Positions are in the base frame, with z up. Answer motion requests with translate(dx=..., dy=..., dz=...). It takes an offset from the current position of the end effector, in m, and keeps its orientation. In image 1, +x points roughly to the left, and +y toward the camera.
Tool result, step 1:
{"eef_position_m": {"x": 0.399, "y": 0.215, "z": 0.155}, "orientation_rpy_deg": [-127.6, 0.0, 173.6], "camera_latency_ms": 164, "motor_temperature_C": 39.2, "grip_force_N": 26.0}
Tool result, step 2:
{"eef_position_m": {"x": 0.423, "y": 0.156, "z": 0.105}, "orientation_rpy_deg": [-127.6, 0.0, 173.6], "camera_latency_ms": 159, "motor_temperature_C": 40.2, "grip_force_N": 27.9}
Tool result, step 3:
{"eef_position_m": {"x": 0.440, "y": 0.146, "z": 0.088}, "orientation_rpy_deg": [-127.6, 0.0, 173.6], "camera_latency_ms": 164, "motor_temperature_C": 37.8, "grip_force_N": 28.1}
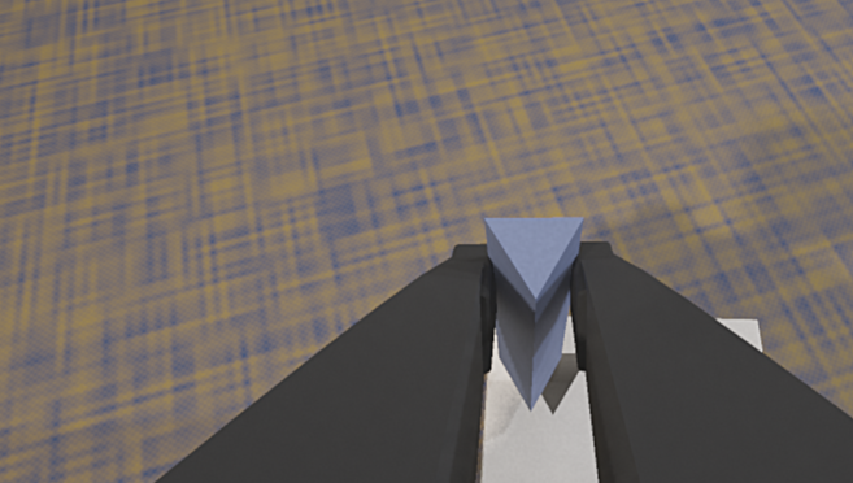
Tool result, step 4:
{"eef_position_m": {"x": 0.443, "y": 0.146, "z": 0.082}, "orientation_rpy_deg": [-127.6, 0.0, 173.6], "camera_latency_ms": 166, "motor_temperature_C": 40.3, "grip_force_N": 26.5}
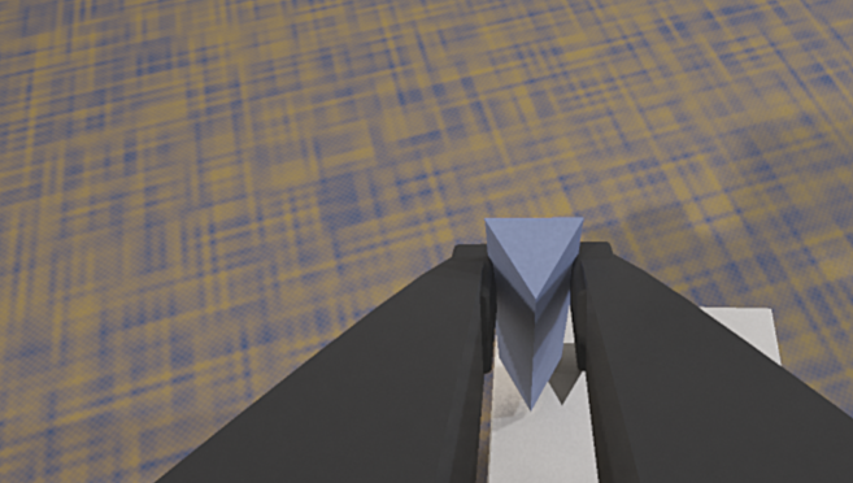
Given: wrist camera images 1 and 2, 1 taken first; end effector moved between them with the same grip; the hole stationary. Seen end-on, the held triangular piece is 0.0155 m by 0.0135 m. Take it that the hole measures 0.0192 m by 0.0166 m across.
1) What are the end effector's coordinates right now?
{"x": 0.443, "y": 0.146, "z": 0.082}
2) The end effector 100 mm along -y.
translate(dx=0.000, dy=-0.100, dz=0.000)
